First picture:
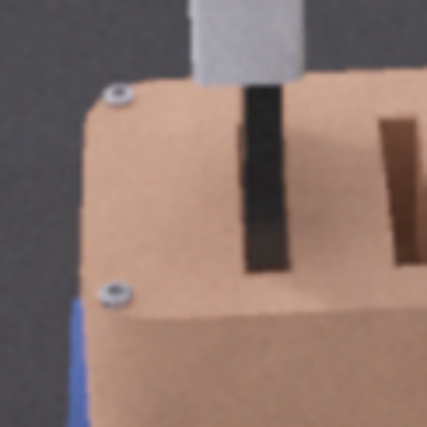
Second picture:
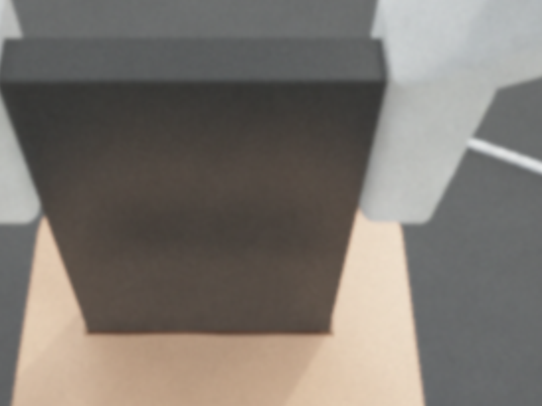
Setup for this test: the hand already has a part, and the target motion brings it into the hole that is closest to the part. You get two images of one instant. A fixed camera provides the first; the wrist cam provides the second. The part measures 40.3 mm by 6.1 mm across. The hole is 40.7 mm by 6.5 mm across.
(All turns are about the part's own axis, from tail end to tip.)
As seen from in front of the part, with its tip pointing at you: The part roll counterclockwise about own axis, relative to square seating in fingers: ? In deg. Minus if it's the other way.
0
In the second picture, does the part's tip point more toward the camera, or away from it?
Away
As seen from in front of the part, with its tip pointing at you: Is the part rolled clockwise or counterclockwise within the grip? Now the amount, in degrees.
0°
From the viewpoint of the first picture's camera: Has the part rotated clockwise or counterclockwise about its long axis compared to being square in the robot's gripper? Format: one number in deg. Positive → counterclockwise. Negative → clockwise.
0
